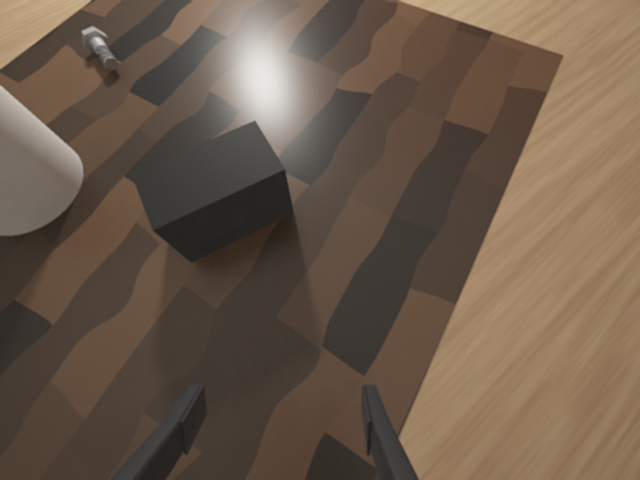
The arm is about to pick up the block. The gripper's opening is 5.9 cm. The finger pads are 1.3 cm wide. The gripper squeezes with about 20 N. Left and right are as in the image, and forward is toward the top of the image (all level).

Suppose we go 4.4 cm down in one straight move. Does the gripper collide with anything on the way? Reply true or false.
false
